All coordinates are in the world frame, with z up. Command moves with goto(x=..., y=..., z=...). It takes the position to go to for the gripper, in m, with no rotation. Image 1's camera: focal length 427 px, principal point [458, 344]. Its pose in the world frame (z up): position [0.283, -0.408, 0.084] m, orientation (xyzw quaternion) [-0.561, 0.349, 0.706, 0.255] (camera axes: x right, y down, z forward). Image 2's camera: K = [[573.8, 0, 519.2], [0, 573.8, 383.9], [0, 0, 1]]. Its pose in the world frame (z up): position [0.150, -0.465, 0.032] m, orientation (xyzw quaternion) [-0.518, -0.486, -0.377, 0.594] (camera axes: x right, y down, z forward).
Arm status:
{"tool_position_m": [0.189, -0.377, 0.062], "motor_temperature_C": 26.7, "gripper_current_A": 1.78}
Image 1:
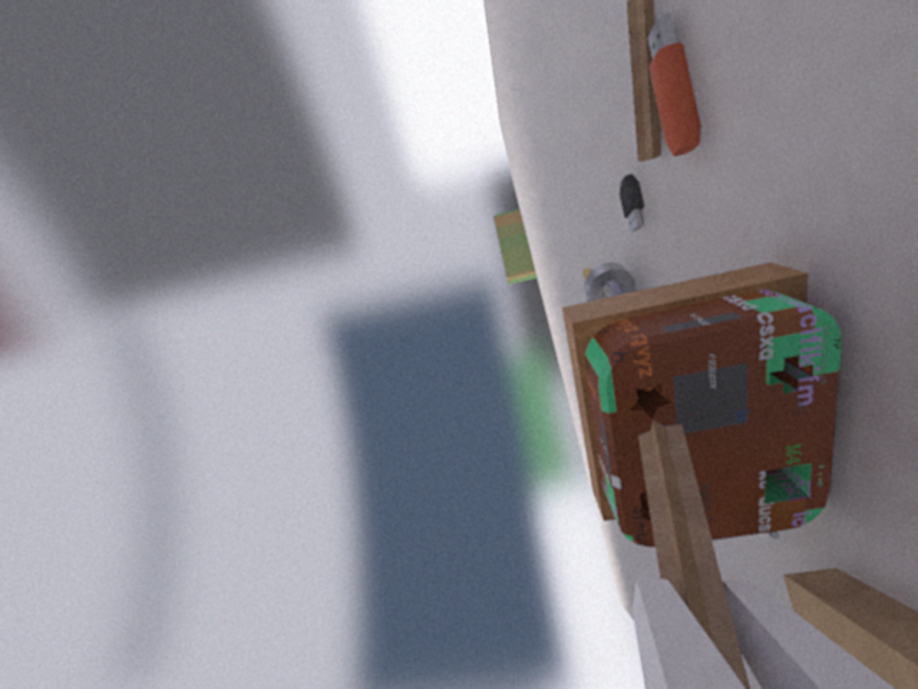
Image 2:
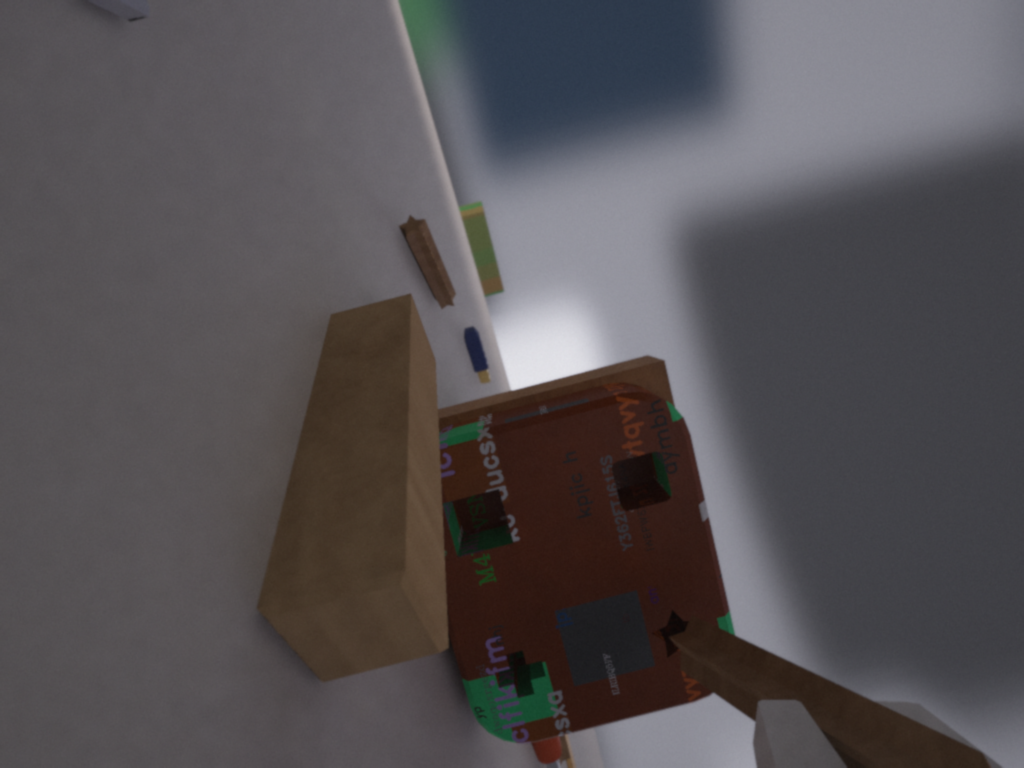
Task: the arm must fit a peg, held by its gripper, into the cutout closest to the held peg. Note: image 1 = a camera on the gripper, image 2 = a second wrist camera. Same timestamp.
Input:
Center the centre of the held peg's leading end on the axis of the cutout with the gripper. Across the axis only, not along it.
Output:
goto(x=0.193, y=-0.376, z=0.061)
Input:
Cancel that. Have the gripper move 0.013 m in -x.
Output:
goto(x=0.176, y=-0.377, z=0.062)
